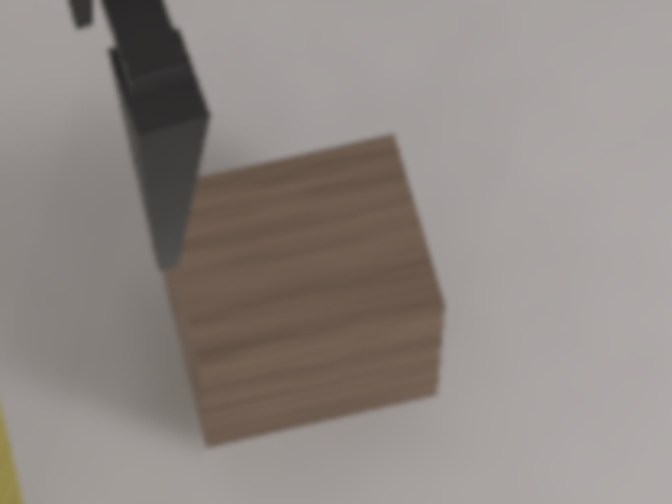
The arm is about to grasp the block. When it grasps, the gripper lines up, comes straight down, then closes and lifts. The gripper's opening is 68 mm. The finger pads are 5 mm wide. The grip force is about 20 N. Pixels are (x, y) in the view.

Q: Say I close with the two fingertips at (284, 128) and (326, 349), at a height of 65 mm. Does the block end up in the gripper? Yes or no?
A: No
